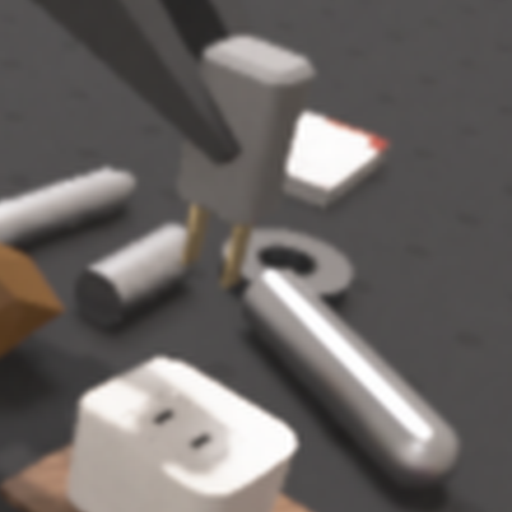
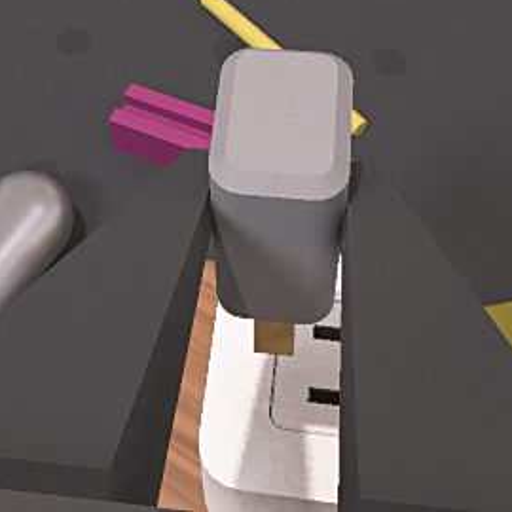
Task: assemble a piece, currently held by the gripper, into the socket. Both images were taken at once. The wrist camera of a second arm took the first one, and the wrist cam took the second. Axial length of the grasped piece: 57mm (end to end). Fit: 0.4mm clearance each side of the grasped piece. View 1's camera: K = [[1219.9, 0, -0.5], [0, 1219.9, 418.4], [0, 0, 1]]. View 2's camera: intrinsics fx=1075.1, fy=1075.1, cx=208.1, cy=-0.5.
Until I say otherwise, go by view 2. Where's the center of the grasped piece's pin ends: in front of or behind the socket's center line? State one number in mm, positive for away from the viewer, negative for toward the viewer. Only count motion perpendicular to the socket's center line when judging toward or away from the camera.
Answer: -9.1
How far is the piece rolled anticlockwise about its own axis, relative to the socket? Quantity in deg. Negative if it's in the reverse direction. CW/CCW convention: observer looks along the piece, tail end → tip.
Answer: 1
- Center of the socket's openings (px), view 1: [182, 429]
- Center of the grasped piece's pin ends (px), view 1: [209, 273]
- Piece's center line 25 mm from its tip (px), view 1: [230, 182]
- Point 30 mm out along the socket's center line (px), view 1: [205, 333]
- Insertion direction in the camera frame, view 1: [-0.10, 0.79, 0.60]
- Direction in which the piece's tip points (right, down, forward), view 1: [-0.10, 0.79, 0.60]
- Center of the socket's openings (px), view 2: [330, 364]
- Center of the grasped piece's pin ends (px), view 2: [276, 313]
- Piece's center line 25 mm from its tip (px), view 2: [279, 237]
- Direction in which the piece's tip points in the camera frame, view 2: [0.03, 0.66, 0.75]
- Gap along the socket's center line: 39.1 mm
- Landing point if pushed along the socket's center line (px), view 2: [274, 404]
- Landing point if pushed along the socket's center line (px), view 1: [179, 398]
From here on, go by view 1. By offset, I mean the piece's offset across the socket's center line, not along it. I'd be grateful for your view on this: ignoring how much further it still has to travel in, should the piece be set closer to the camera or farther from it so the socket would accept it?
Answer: closer
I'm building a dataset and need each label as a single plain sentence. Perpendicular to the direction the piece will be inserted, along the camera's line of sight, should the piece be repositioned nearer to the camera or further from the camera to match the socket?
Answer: It should be repositioned nearer to the camera.
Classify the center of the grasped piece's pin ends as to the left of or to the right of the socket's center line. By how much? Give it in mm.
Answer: Left, 2.6 mm
